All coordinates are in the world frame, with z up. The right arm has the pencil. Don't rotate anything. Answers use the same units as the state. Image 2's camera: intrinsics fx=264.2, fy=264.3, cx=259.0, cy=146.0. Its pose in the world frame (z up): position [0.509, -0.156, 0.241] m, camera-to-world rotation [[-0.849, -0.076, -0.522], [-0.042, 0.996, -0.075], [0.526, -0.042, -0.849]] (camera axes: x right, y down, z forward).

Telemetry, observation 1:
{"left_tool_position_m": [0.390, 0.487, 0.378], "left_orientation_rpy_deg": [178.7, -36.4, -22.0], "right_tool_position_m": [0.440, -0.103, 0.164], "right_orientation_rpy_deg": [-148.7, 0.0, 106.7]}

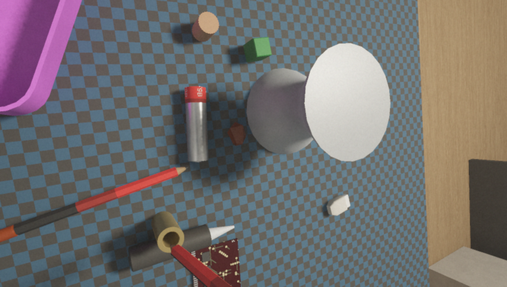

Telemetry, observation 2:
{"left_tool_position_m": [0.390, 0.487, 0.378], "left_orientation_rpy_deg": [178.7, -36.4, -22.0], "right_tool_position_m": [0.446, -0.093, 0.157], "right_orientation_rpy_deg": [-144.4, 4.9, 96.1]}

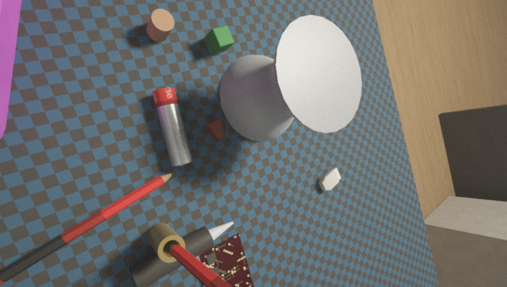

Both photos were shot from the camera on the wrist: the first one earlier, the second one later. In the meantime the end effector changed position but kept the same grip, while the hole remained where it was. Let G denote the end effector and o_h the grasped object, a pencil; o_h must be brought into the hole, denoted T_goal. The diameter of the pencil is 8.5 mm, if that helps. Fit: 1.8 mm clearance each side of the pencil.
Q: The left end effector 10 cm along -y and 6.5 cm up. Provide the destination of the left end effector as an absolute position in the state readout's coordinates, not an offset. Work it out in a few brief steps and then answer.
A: Now at [0.390, 0.487, 0.378]
Move by [0.000, -0.100, 0.065]
x: 0.390 + 0.000 = 0.390
y: 0.487 - 0.100 = 0.387
z: 0.378 + 0.065 = 0.443
=> [0.390, 0.387, 0.443]
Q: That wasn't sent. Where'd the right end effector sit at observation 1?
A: [0.440, -0.103, 0.164]
